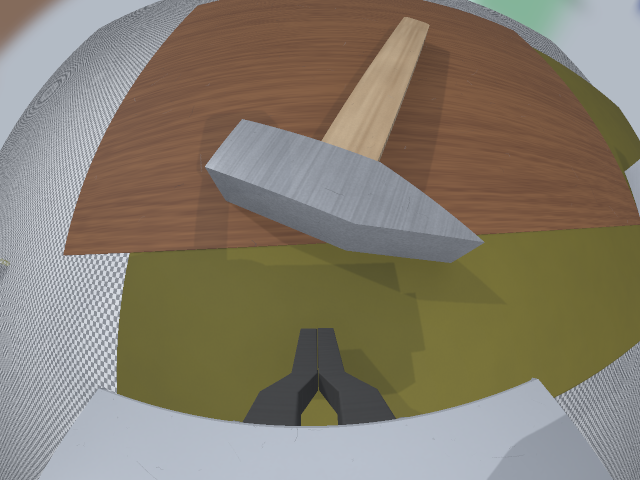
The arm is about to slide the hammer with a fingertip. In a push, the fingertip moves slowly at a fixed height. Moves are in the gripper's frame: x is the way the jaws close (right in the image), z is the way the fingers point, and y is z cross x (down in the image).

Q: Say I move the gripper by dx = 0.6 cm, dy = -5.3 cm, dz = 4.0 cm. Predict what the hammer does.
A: It slides along with almost no turn.

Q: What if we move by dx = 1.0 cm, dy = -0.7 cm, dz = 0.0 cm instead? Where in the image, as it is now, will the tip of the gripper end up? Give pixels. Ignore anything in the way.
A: (343, 324)

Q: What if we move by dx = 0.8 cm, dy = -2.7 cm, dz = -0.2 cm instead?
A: (339, 279)

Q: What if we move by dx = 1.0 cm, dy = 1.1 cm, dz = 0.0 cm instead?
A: (342, 356)

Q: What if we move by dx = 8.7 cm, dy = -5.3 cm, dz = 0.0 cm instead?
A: (524, 208)
